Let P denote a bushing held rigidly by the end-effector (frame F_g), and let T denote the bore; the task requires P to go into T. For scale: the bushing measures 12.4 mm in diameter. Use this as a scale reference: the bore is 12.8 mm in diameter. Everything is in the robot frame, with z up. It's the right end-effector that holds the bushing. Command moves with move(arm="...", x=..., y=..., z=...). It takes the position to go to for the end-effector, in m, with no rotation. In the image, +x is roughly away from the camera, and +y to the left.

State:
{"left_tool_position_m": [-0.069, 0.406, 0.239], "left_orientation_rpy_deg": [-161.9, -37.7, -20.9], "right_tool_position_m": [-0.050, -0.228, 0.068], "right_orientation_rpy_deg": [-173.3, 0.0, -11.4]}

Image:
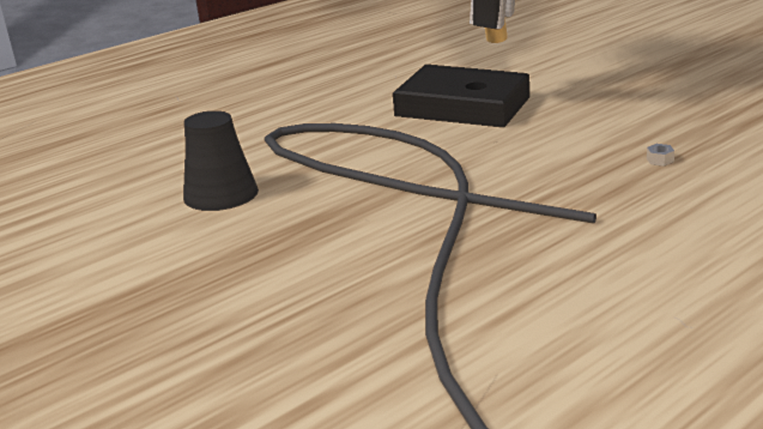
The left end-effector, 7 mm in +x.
move(arm="left", x=-0.062, y=0.406, z=0.239)
